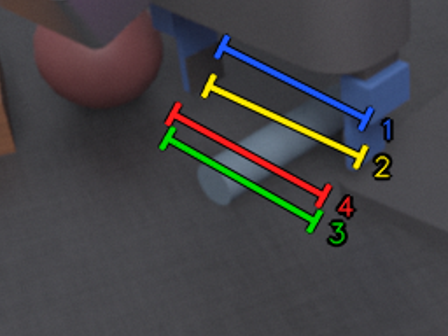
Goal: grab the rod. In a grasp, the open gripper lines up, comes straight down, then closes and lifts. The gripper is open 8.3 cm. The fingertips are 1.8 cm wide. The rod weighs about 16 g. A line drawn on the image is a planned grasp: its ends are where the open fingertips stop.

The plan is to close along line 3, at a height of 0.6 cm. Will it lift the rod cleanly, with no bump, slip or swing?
Yes
